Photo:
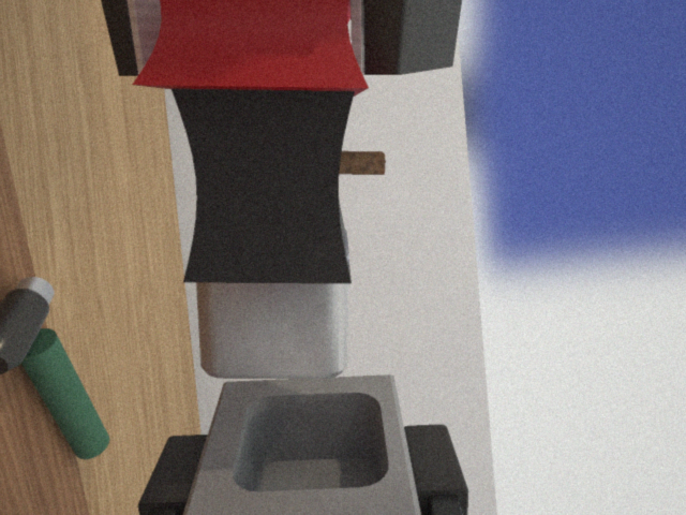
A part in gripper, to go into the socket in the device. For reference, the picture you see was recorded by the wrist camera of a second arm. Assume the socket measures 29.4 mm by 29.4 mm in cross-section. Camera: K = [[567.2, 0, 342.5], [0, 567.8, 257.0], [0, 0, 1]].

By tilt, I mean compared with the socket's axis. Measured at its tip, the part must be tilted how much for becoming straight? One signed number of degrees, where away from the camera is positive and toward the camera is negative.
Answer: +6°

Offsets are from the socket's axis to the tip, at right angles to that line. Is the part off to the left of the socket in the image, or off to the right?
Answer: It's off to the left.

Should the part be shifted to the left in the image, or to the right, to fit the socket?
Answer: It should be shifted to the right.

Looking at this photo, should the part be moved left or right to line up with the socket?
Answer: It should be moved right.

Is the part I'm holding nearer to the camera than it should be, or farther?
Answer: It's farther than it should be.

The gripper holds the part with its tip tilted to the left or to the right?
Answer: The tip is tilted to the left.

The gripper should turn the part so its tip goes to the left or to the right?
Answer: So the tip goes to the right.

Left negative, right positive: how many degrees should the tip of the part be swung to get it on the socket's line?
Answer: 3°

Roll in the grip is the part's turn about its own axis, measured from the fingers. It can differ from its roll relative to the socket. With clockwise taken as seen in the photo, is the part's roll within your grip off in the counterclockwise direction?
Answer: Yes

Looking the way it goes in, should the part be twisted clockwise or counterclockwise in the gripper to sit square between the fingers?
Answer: It should be twisted clockwise in the gripper.

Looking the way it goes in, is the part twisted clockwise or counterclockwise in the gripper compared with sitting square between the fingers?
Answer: It's twisted counterclockwise in the gripper.
